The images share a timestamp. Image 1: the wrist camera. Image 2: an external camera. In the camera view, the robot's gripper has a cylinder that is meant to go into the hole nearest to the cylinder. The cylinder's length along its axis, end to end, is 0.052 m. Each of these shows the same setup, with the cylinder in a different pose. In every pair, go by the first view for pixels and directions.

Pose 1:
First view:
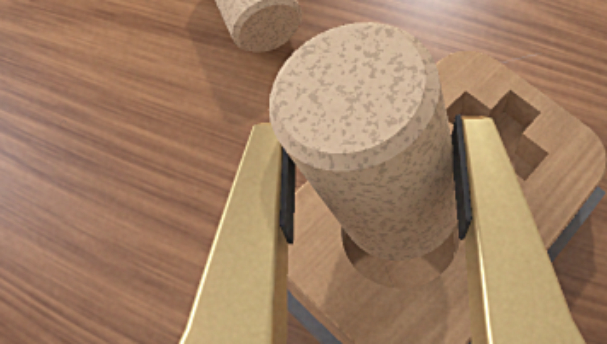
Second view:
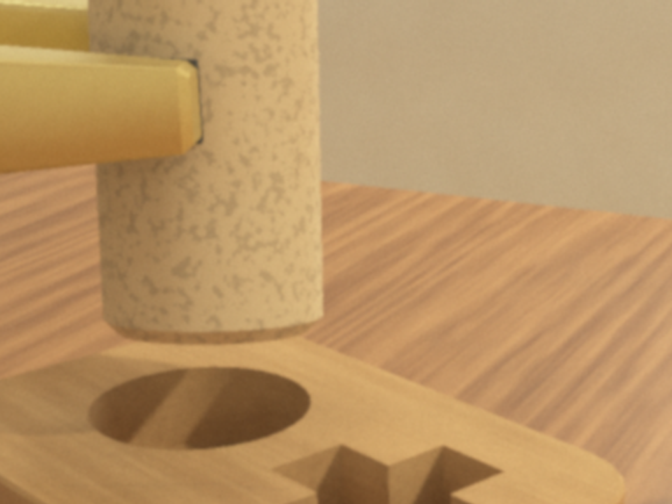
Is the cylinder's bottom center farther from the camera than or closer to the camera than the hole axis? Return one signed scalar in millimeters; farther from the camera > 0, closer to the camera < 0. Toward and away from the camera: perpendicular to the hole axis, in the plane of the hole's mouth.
2.6
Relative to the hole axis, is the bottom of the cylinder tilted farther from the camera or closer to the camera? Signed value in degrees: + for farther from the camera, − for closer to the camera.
2
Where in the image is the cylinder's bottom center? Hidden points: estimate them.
(402, 204)

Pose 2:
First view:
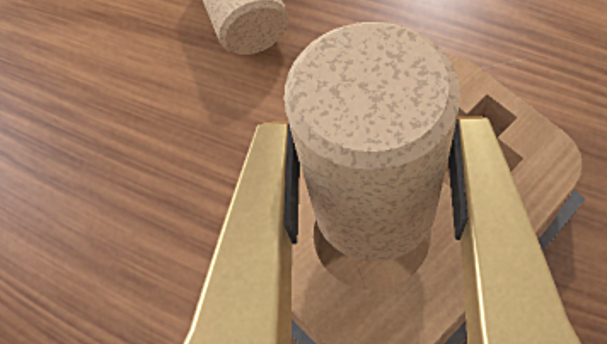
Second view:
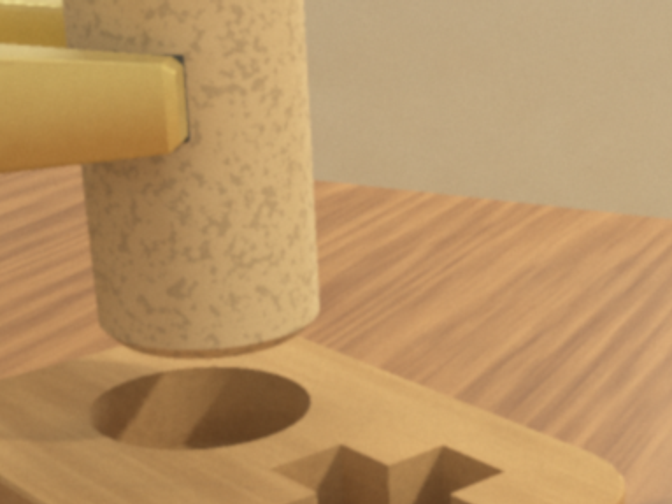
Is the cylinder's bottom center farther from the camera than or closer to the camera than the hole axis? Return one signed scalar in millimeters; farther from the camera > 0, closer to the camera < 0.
2.4
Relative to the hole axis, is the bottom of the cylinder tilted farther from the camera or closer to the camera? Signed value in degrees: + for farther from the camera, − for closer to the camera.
1
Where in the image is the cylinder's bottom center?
(375, 206)

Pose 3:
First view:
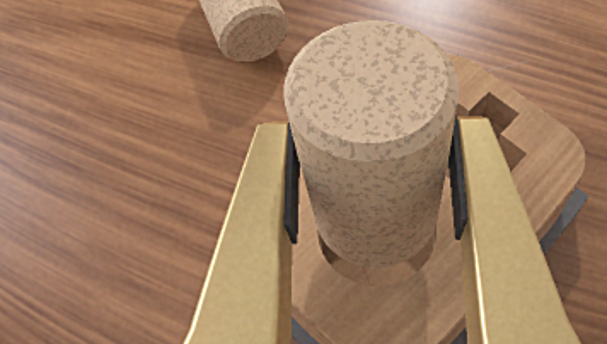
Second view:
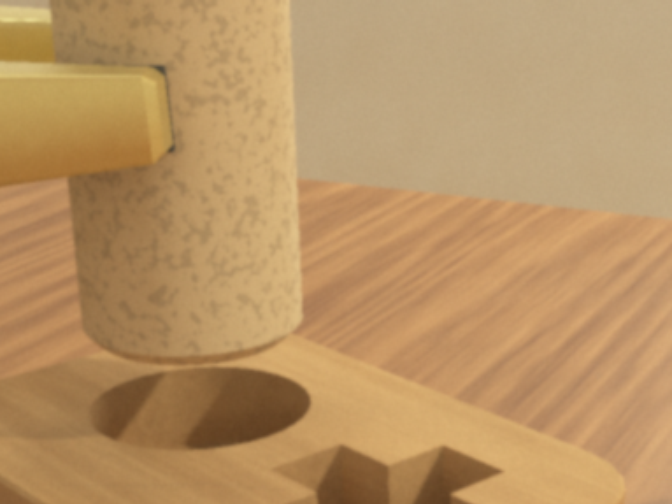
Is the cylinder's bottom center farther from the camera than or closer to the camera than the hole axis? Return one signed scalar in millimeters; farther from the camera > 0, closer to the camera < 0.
-0.1
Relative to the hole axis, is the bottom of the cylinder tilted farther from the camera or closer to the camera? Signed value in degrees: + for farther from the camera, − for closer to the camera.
0
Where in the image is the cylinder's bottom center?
(376, 212)

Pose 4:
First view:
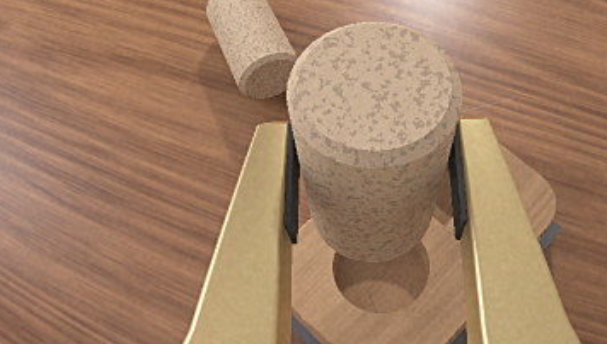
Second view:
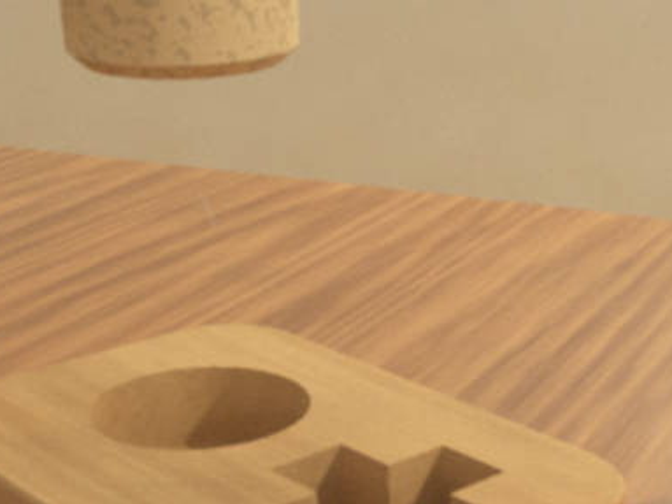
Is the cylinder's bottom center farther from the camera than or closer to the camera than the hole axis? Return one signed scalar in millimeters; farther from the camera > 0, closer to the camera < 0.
0.8
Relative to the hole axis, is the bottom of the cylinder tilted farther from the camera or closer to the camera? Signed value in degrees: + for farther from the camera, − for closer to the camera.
0
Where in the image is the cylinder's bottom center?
(371, 206)

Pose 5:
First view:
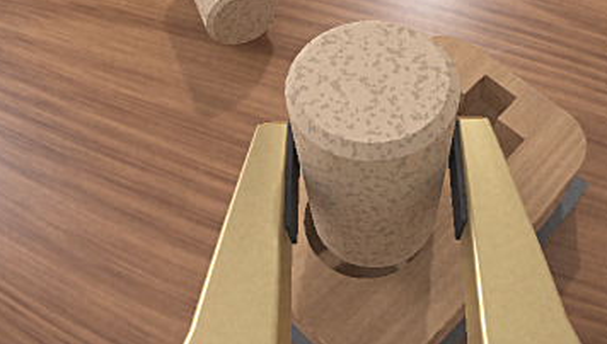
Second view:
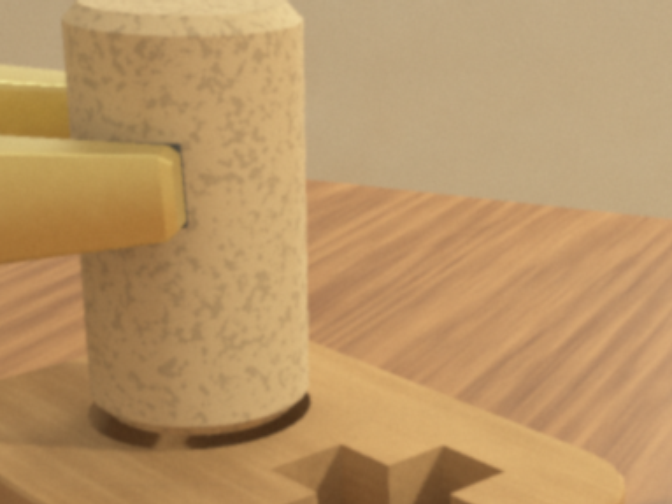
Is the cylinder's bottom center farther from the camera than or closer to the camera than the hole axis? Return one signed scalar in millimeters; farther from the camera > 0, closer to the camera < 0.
0.6
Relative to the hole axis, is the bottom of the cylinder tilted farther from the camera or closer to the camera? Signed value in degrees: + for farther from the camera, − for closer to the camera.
-2
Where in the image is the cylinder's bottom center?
(374, 212)

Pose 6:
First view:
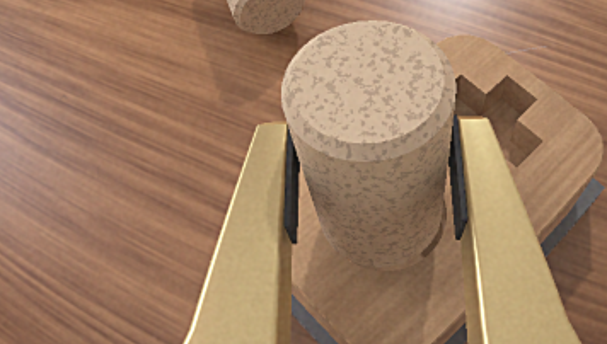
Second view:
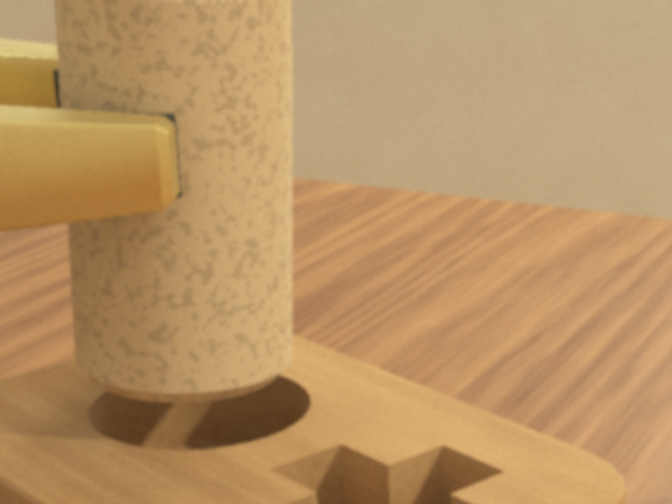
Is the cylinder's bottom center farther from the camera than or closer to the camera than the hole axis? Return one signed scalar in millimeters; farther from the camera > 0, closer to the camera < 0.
-1.9
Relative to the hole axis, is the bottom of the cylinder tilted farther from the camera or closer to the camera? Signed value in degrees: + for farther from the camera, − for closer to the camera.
-2
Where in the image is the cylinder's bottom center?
(380, 212)
